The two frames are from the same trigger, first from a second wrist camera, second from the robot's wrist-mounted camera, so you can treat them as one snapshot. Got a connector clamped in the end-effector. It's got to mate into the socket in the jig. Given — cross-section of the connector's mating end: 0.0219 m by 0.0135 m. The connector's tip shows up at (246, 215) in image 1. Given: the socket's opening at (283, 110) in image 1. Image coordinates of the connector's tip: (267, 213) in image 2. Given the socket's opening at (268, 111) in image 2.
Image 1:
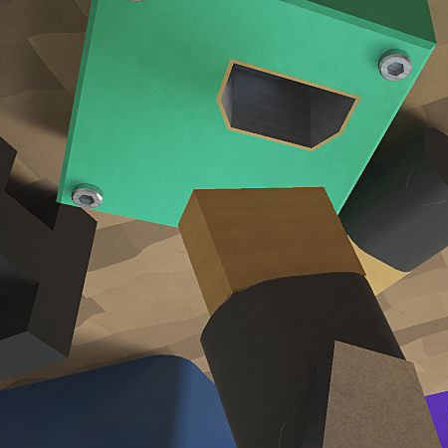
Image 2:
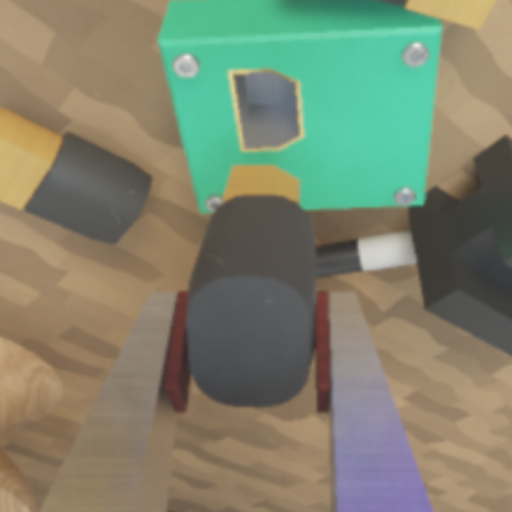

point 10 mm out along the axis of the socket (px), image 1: (283, 148)
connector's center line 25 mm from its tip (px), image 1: (304, 354)
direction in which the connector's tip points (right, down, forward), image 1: [-0.40, -0.79, 0.46]
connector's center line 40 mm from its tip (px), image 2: (251, 328)
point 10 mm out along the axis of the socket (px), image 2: (266, 139)
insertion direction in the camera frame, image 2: [0.00, -0.68, 0.73]
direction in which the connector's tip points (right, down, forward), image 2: [0.01, -0.36, 0.93]
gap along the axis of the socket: 26.8 mm
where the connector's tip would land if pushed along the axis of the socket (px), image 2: (272, 130)
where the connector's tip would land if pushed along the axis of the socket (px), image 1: (251, 103)
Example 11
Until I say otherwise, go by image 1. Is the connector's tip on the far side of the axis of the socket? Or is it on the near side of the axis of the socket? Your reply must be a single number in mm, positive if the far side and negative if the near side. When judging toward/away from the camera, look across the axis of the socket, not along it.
-1.3
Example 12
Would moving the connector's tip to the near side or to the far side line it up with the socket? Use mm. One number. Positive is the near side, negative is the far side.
-1.3
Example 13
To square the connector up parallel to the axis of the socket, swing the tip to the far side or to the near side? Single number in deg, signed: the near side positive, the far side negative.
-7
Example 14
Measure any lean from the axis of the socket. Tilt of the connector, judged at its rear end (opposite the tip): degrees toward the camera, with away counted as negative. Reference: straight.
-7°
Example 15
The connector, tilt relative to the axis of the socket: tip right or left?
left
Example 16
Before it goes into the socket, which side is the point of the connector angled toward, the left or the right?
It's angled toward the left.
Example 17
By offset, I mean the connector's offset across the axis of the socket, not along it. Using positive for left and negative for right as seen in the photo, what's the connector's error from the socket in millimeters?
+5.7 mm
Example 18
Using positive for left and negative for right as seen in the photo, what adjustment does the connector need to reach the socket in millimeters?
-5.7 mm
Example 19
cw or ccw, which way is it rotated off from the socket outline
cw
